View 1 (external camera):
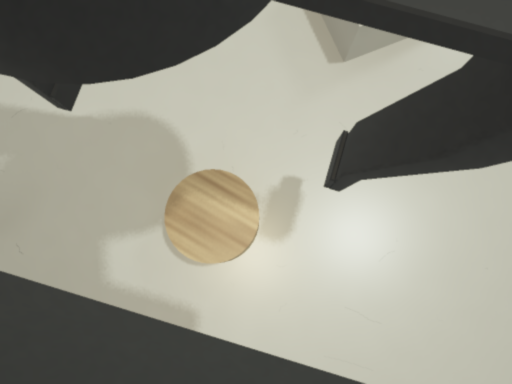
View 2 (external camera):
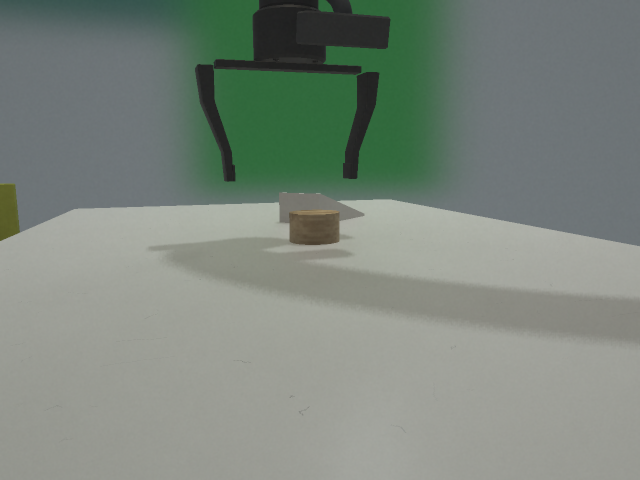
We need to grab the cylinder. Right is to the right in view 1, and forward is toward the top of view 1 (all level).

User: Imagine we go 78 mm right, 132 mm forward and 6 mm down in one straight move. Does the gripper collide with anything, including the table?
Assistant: No
